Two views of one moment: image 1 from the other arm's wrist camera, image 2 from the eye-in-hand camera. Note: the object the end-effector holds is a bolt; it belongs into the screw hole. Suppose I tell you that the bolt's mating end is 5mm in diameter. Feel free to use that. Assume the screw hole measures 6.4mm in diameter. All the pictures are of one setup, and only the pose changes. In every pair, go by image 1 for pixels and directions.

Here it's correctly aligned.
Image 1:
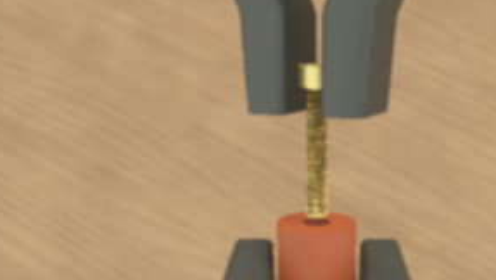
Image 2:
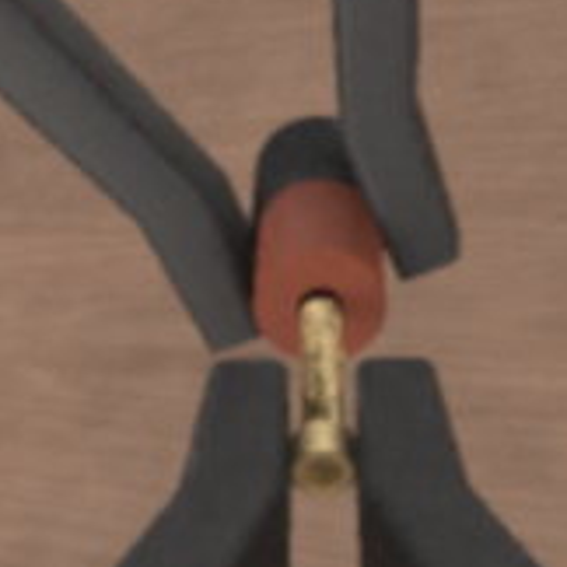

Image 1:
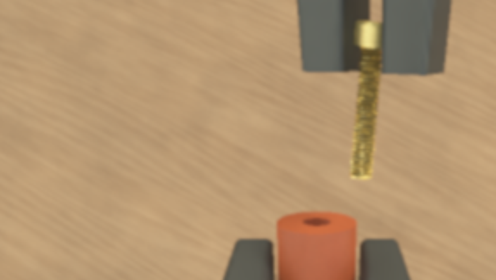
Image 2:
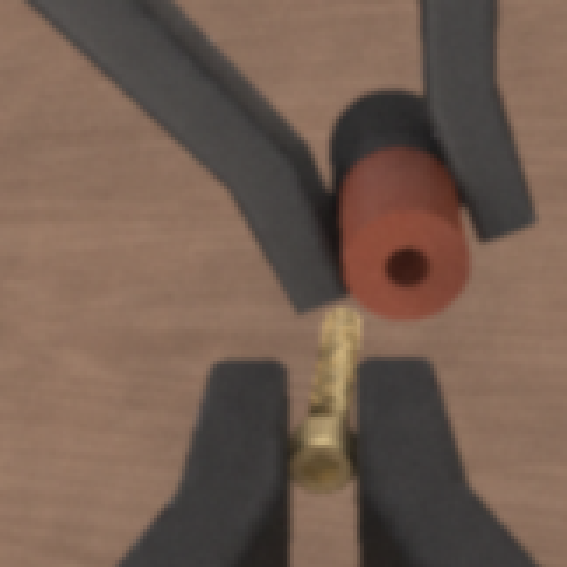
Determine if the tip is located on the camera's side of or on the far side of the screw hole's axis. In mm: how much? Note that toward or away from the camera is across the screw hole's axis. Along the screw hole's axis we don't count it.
1 mm to the camera's side
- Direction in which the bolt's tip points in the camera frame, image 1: [-0.07, 0.94, 0.34]
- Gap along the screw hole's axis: 11 mm

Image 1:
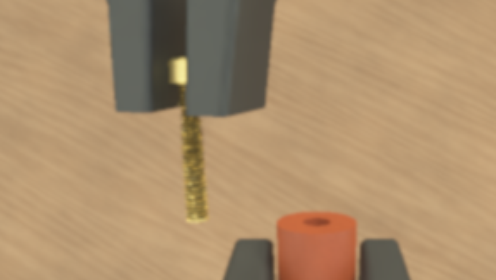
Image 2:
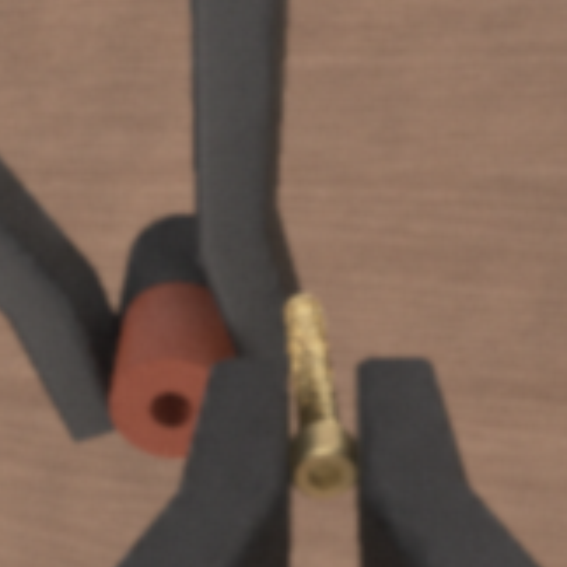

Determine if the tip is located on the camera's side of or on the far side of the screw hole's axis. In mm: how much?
9 mm to the camera's side
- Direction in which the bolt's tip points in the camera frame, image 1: [0.04, 0.98, 0.19]
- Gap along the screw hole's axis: 4 mm

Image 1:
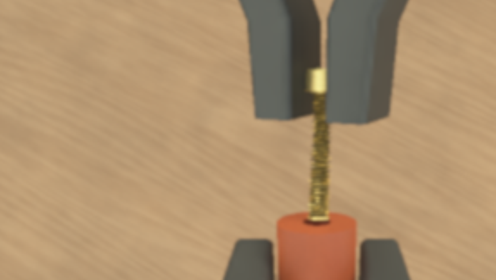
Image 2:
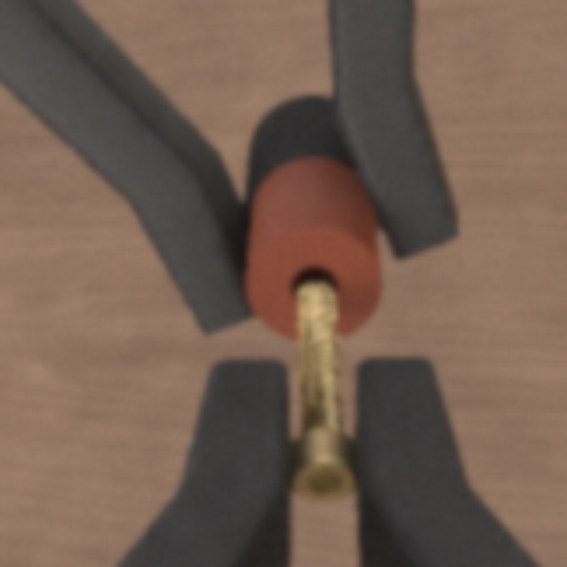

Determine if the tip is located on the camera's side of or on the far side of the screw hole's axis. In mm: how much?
1 mm to the far side
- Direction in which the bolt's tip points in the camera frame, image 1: [-0.04, 0.99, 0.12]
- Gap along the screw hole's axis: 0 mm
